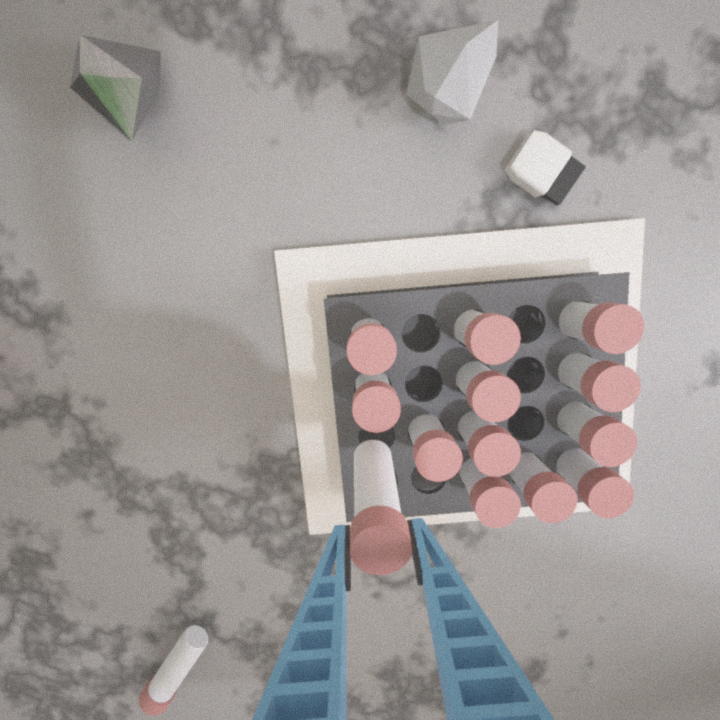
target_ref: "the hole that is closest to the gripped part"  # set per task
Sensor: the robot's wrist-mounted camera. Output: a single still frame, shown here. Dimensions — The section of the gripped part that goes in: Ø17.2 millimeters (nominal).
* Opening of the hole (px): (376, 436)
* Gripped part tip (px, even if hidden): (372, 455)
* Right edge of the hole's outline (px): (395, 433)
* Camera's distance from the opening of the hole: 22.6 cm
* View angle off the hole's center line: 22 degrees
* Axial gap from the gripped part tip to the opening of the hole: 2.38 cm
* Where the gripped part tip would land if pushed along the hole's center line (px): (370, 435)
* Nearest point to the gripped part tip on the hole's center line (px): (379, 455)
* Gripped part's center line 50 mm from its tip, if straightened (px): (379, 516)
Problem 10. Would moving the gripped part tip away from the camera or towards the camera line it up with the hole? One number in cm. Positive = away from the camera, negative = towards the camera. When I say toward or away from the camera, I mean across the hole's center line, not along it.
0.07
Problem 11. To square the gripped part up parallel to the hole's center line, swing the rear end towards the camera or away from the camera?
Towards
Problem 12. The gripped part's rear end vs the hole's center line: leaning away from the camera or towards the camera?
Away
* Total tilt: 7 degrees
